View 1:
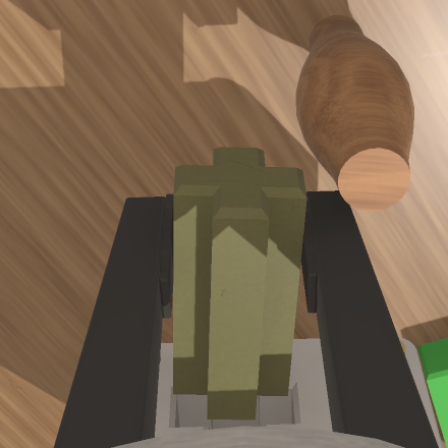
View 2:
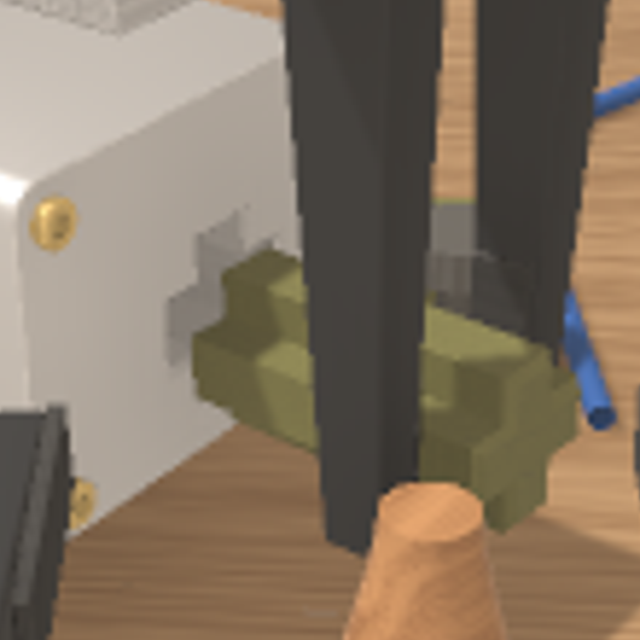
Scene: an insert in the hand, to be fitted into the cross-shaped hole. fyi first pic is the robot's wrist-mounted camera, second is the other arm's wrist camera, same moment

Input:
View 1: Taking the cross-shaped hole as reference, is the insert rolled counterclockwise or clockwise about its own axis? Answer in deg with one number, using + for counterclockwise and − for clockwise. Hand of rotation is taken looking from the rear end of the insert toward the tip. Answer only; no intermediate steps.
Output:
0
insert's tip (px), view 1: (230, 383)

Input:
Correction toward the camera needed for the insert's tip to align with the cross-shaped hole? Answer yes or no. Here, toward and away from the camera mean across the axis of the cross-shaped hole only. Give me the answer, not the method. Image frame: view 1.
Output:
yes
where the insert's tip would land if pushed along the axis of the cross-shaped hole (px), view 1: (230, 390)
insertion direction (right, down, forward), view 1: [0.03, 0.83, 0.55]
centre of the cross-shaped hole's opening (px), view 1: (234, 403)
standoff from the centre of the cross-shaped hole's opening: 1.7 mm
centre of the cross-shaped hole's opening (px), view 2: (227, 304)
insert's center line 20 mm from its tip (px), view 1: (234, 299)
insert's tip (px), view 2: (242, 331)

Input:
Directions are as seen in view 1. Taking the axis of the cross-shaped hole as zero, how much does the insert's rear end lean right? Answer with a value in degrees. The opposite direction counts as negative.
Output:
4
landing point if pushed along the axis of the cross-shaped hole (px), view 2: (231, 327)
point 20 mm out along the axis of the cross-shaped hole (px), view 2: (357, 352)
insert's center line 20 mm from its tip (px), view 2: (365, 379)

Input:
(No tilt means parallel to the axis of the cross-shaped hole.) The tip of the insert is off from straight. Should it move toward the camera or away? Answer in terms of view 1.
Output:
toward

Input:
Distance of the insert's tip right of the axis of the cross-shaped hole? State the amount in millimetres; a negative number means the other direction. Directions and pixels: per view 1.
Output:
-0.6

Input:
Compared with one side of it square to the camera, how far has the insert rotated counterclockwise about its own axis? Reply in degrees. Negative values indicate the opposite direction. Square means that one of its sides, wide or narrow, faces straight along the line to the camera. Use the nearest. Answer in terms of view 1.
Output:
3
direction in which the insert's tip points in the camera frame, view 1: [-0.04, 0.81, 0.58]
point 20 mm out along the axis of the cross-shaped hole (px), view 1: (231, 317)
